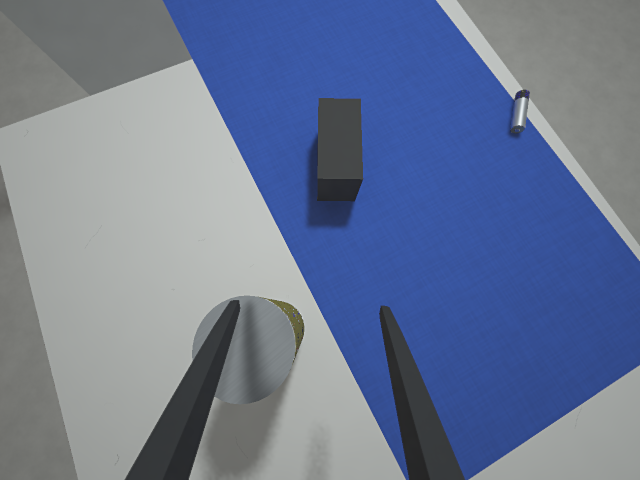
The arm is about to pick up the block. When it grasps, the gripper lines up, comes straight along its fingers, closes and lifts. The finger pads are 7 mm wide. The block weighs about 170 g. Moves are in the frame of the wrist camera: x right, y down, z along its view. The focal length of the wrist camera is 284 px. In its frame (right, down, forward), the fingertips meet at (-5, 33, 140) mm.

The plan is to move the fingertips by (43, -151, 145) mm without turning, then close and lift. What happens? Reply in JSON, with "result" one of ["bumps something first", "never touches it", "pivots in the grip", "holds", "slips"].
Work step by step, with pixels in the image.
Open fingertips: (323, 120) and (392, 123)
Their height above the table: 42 mm
Way in: a finger hits the block at (320, 127).
Answer: {"result": "bumps something first"}

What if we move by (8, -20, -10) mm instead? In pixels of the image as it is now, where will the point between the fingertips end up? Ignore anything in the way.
(326, 268)

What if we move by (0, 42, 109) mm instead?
(314, 325)

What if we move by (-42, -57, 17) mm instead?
(234, 195)

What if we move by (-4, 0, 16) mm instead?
(302, 300)

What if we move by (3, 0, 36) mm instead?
(317, 293)

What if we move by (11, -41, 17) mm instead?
(331, 225)

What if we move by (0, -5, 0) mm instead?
(310, 296)
